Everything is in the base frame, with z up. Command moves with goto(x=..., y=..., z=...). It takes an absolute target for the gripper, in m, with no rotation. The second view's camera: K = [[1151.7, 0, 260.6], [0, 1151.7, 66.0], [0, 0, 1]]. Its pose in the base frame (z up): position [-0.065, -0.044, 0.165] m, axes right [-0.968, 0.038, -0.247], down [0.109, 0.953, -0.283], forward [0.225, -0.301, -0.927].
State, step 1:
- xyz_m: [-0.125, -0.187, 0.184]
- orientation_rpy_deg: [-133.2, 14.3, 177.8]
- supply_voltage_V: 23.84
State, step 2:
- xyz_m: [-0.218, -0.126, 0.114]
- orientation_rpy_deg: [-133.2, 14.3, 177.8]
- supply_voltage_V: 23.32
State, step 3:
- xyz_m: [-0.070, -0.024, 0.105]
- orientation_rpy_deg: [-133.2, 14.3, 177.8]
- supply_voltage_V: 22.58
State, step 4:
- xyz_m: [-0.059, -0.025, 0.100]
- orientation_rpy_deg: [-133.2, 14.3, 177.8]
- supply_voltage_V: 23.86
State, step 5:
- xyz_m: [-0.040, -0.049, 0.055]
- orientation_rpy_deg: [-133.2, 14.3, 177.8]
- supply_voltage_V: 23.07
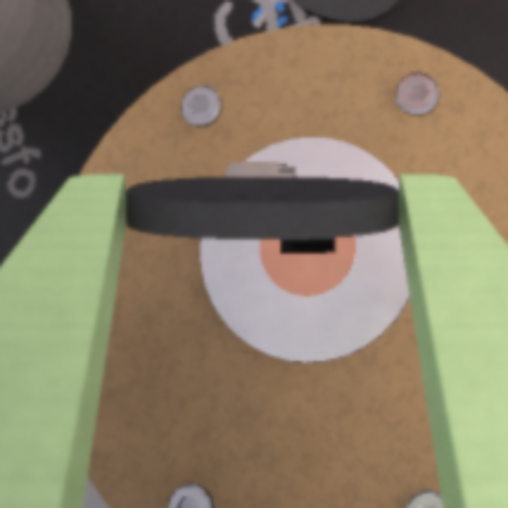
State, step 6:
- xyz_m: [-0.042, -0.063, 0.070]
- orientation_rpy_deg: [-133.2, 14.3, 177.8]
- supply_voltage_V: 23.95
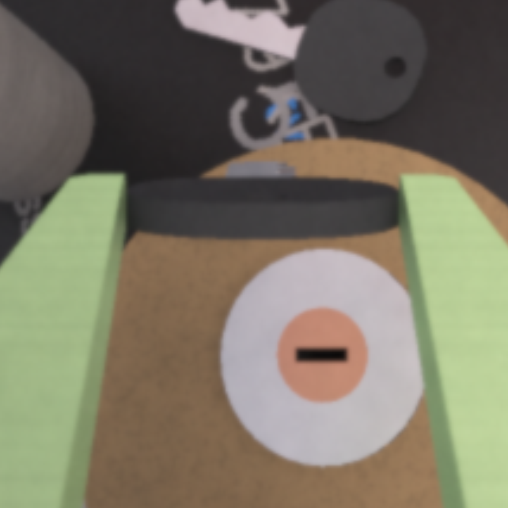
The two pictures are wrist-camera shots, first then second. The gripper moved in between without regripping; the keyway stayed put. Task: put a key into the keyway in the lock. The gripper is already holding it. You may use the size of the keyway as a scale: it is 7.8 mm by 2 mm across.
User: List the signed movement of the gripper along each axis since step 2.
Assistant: [0.176, 0.063, -0.044]

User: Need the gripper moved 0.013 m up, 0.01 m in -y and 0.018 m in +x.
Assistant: goto(x=-0.024, y=-0.073, z=0.083)

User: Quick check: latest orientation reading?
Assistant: [-133.2, 14.3, 177.8]
